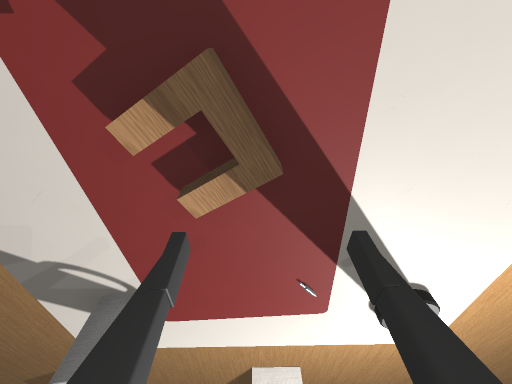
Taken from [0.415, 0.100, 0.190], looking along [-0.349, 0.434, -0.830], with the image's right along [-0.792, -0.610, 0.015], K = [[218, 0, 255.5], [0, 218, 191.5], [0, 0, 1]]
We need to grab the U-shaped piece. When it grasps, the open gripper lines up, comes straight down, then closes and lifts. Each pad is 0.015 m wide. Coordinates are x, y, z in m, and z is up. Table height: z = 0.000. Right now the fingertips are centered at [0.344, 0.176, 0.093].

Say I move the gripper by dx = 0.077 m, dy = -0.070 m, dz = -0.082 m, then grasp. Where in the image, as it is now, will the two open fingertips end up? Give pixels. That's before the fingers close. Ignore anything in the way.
[164, 44] and [313, 45]

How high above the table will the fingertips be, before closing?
0.011 m

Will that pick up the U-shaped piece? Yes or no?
No

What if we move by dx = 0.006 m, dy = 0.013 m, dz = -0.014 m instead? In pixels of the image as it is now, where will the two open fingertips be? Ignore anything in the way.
[176, 234] and [320, 232]

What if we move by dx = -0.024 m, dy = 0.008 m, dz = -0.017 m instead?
[218, 244] and [352, 243]
